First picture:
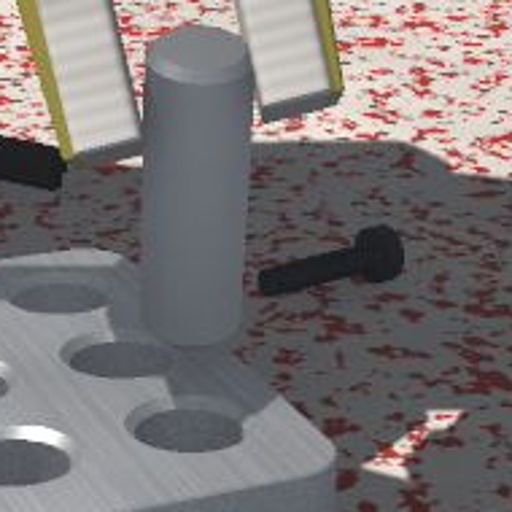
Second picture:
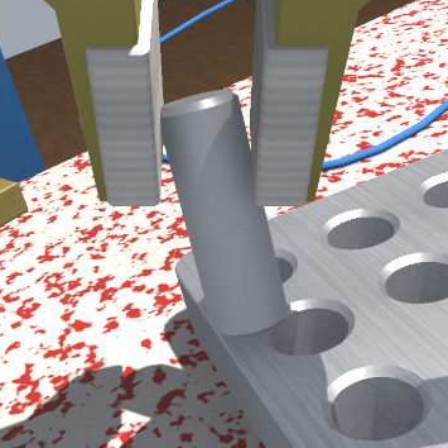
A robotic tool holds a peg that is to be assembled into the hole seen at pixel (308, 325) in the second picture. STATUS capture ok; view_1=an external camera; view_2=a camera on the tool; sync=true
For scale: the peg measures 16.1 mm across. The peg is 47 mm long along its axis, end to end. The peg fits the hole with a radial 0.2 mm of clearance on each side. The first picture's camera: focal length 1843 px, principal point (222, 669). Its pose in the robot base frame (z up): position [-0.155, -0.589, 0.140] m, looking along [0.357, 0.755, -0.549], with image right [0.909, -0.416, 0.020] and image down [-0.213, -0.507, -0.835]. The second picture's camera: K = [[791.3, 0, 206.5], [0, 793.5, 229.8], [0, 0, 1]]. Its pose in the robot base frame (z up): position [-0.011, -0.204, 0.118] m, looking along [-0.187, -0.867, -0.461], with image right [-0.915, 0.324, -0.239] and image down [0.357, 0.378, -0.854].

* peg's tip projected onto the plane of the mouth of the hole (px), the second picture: (255, 339)
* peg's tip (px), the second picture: (251, 323)
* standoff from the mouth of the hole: 4.2 mm
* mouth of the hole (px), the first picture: (120, 353)
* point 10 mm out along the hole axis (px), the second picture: (299, 286)
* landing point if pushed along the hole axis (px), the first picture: (189, 348)
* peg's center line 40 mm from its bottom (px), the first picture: (198, 95)
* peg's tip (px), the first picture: (189, 324)
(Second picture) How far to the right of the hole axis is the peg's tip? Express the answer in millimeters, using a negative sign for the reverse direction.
-11.3
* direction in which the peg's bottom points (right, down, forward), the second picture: [0.24, 0.94, 0.26]
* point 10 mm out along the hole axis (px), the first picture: (119, 294)
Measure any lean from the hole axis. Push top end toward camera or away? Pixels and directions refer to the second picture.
toward
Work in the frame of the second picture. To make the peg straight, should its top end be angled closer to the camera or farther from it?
It should be angled closer to the camera.
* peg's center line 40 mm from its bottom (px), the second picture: (204, 135)
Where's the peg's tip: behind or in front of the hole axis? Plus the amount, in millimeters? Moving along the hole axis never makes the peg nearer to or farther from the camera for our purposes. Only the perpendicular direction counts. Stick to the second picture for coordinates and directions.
in front, 0.6 mm
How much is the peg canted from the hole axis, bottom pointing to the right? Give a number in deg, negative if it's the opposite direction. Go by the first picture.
-1
